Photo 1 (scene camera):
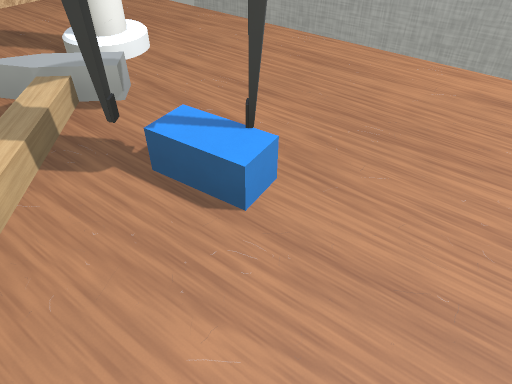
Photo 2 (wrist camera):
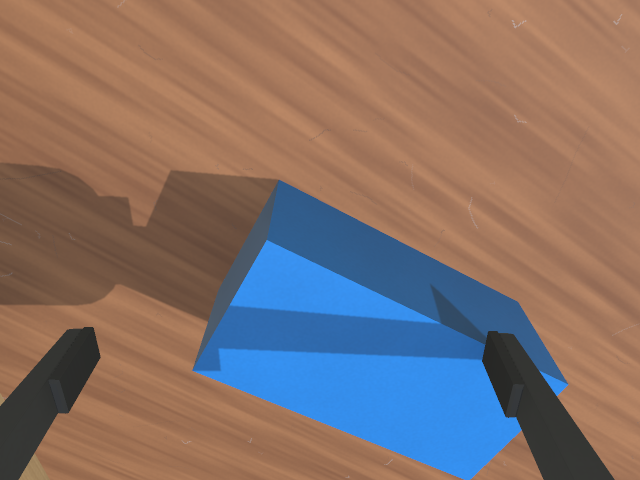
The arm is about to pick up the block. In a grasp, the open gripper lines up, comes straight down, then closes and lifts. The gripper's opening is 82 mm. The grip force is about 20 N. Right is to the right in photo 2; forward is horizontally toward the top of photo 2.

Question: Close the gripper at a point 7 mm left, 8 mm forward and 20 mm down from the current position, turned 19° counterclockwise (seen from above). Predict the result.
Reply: It slips out as the fingers close.
